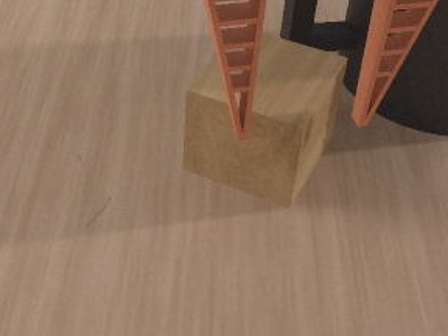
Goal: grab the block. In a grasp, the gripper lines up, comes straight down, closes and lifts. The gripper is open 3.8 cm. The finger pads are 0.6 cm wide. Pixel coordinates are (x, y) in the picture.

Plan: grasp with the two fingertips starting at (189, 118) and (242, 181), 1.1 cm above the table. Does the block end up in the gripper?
No
